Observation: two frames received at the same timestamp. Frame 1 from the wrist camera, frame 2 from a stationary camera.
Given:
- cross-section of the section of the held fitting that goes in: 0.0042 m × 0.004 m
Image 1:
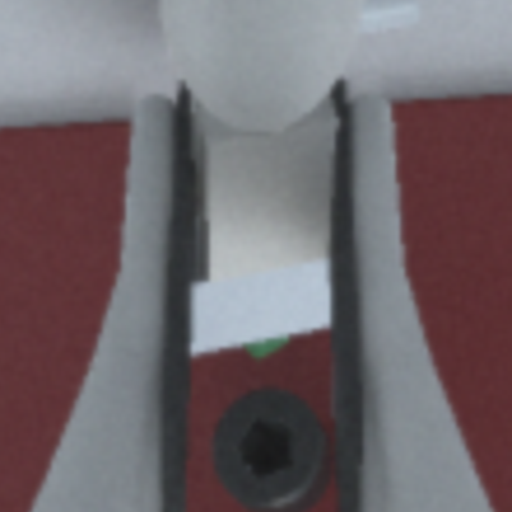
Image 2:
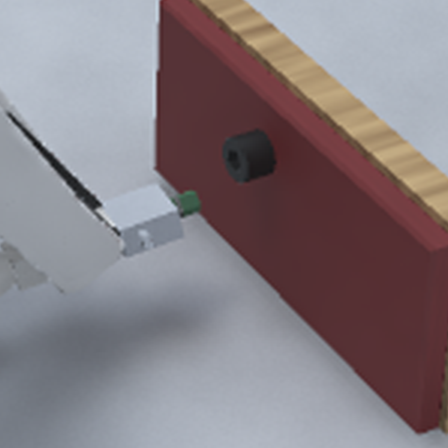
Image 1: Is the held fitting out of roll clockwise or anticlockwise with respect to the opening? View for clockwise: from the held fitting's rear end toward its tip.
anticlockwise
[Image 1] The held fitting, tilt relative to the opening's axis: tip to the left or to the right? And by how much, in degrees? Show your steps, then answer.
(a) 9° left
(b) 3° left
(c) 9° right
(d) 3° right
Tip at [260, 331]
30 mm back along its center line: [262, 139]
If it were straight, that would be at [187, 226]
The difference has a component of 70.2 px to the right
At about 14.92 px/mm, that's 70.2 / 14.92 = 4.7 mm
Its rear end leans asin(4.7 / 30) = 9° that way, so its tip points to the left
So: a
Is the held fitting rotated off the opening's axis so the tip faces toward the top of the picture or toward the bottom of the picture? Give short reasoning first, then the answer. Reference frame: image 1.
Tip at [260, 331]
30 mm back along its center line: [262, 139]
If it were straight, that would be at [187, 226]
The difference has a component of 88.7 px toward the top of the picture
At about 15.21 px/mm, that's 88.7 / 15.21 = 5.8 mm
Its rear end leans asin(5.8 / 30) = 11° that way, so its tip points toward the bottom of the picture
So: down
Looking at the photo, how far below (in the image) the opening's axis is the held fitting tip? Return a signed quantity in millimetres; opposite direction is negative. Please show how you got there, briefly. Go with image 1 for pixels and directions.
Tip at [260, 331], opening at [266, 446]
Gap along the axis ≈ 7.1 mm
Pushed straight in, it lands at [275, 352]
Its miss has a component of 93.6 px toward the top of the picture
Scale that way ≈ 13.54 px/mm
Offset = 93.6 / 13.54 = 6.9 mm
So: -6.9
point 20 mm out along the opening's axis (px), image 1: [221, 391]
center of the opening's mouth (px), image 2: [233, 160]
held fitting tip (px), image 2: [197, 199]
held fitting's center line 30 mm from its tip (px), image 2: [43, 255]
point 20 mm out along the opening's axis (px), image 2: [138, 190]
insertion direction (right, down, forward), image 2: [0.88, -0.24, 0.41]
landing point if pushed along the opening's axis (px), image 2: [230, 189]
